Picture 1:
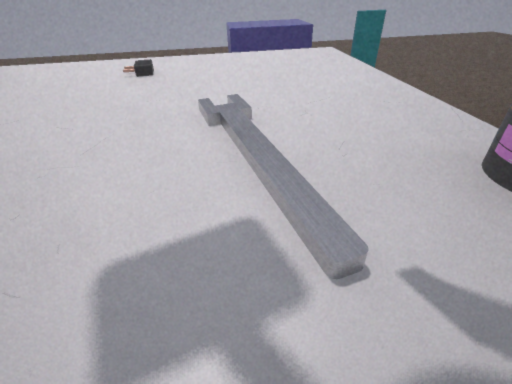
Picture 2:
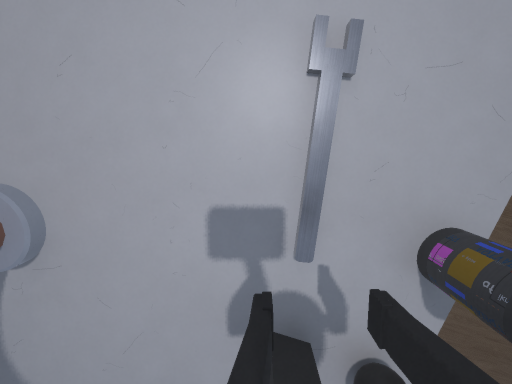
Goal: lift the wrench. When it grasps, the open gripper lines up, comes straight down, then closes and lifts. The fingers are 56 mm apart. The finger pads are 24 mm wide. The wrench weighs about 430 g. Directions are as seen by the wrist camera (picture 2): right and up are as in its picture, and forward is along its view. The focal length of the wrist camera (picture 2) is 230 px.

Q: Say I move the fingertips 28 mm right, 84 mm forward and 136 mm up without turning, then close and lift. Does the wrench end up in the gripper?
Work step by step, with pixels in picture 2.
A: Open fingertips: (294, 123) and (353, 121)
Their height above the table: 5 mm
Way in: clear.
The fingers overlap it by 6 mm from their tips.
Width at the pads: 22 mm
Once gripped, the pads press on it head-on.
Weight: about 430 g
Center of mass: (320, 139), 16 mm horizontally from the middle of where it's gripped
The pads can hold that.
Answer: Yes.
